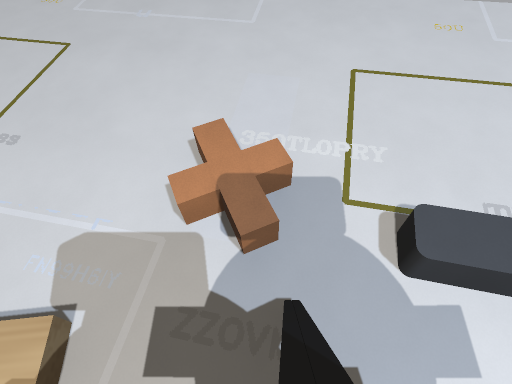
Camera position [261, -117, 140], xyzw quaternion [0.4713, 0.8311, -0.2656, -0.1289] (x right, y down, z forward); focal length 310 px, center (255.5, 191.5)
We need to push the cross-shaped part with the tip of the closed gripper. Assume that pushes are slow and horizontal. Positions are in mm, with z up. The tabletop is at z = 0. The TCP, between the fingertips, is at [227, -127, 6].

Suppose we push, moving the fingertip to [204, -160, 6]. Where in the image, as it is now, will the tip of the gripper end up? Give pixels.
[253, 227]

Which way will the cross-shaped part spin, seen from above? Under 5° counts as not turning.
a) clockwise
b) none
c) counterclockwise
b
